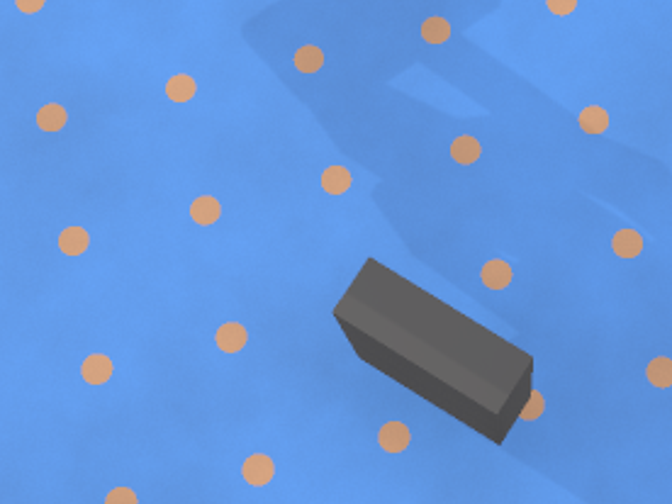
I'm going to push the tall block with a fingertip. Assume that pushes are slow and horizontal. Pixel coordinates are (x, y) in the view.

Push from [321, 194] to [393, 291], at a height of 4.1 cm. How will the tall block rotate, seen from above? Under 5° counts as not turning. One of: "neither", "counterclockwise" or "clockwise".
neither
